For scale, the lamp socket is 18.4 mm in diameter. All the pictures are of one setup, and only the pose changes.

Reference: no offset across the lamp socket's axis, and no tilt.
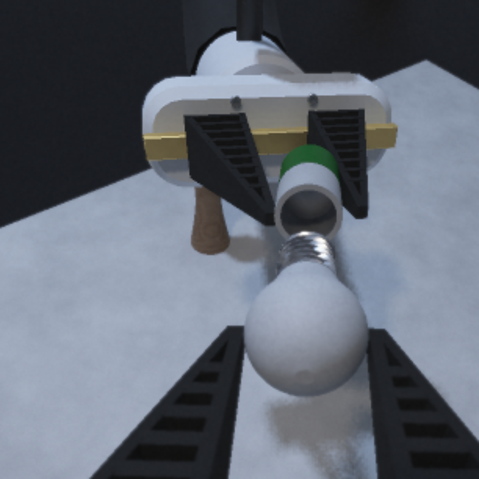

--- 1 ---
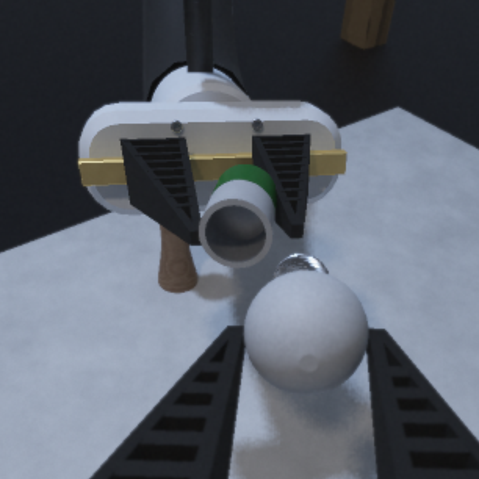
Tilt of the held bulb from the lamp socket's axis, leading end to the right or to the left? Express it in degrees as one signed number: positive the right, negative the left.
-1

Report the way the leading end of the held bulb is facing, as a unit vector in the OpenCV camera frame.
[-0.02, -0.43, 0.90]

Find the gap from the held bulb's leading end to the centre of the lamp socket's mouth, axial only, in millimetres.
10.6 mm

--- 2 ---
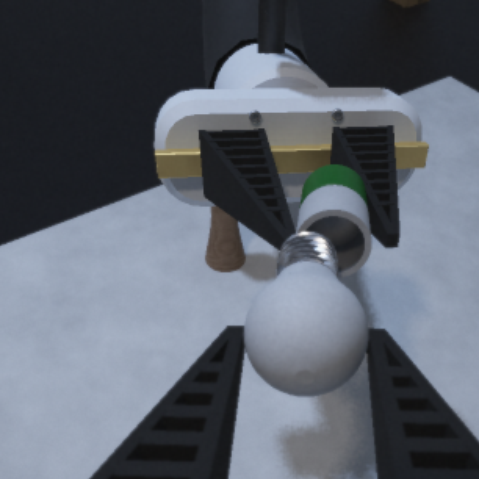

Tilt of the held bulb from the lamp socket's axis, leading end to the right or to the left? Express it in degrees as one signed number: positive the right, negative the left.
-2

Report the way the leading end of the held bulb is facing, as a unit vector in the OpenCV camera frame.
[0.03, -0.62, 0.78]

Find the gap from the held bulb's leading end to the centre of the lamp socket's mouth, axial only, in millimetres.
4.2 mm

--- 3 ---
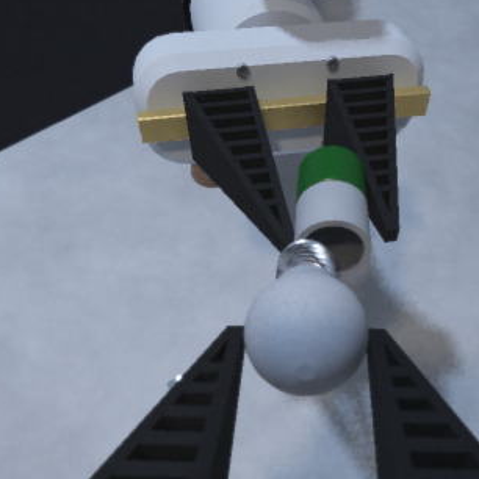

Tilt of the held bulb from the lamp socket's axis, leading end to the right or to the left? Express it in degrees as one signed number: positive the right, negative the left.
-1

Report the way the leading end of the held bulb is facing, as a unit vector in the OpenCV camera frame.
[0.02, -0.56, 0.83]

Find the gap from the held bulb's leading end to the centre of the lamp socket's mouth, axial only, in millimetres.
3.2 mm

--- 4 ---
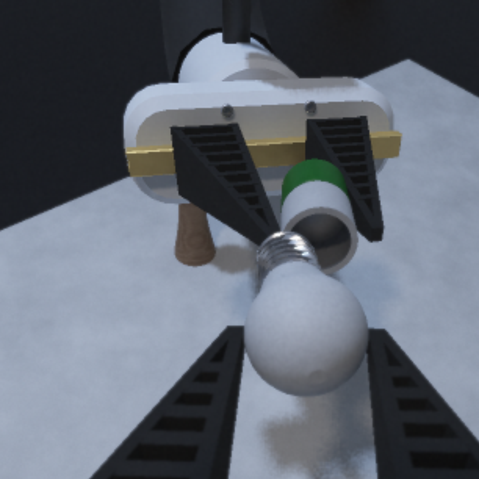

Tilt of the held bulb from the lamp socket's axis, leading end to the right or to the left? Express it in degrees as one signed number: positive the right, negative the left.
-8

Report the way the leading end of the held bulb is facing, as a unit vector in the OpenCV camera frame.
[-0.15, -0.62, 0.77]

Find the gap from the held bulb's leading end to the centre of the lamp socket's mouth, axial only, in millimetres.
3.9 mm

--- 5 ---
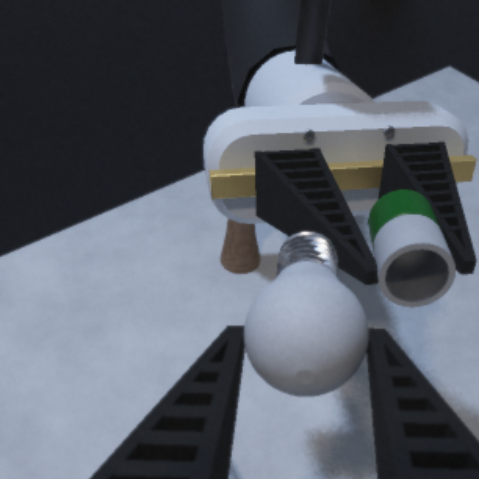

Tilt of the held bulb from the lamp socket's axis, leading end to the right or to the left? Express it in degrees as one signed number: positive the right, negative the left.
0

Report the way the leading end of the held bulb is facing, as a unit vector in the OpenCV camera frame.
[0.03, -0.62, 0.78]

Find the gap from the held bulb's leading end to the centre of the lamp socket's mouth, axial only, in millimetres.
0.6 mm
